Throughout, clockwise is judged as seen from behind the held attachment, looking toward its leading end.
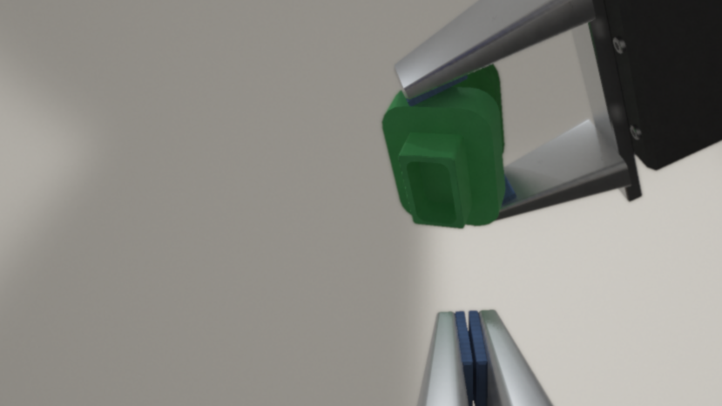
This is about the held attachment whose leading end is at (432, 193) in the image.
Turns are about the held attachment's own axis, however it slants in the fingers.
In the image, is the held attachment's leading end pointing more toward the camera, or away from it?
toward
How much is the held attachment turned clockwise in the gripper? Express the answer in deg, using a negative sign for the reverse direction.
-12
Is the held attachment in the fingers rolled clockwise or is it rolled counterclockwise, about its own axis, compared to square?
counterclockwise
